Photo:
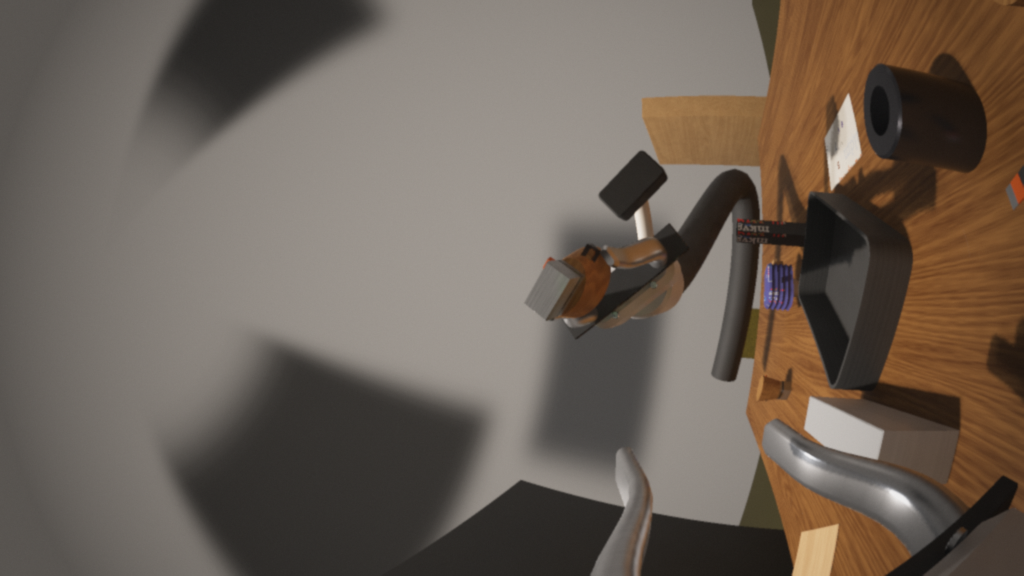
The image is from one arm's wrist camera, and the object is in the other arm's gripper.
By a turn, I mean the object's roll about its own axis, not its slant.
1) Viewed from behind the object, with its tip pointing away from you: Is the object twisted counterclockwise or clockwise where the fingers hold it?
Clockwise
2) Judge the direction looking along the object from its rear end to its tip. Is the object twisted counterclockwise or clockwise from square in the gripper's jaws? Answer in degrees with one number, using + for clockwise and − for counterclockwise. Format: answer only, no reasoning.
18
